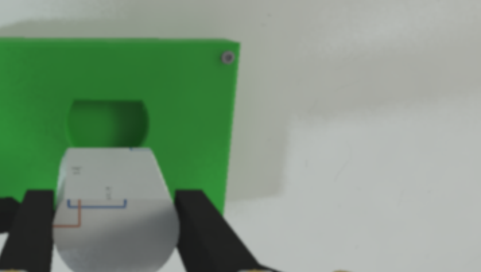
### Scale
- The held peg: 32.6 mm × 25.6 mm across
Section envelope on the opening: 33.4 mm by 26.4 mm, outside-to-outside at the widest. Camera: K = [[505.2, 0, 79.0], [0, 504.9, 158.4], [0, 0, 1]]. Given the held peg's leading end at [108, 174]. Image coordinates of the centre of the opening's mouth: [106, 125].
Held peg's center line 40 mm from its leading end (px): [115, 231]
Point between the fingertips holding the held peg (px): [113, 214]
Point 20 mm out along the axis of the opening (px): [109, 137]
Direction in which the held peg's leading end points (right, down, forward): [0.00, -0.34, 0.94]

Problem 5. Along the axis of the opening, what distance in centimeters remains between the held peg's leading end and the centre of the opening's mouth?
Can't tell exactly from nearly end-on: probably 3.80 to 6.00 cm. A side view would settle it.
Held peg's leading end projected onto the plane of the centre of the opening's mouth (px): [102, 139]
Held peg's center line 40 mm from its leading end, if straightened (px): [116, 226]

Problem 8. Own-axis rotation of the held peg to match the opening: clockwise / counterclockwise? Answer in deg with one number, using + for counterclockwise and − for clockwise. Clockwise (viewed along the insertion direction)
0

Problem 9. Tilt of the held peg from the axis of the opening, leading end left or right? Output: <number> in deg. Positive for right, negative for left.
0

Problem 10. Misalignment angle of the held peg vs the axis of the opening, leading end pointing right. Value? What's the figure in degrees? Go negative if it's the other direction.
0

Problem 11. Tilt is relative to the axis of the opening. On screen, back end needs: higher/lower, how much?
Higher, 2°

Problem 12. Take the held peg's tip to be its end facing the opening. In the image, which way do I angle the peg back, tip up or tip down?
Tip down

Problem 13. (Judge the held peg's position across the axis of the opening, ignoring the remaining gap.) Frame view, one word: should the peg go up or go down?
up

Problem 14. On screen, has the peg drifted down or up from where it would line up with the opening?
Down

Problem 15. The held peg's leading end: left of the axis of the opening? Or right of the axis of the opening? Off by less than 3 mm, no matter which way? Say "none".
none

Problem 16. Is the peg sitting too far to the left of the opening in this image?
Yes
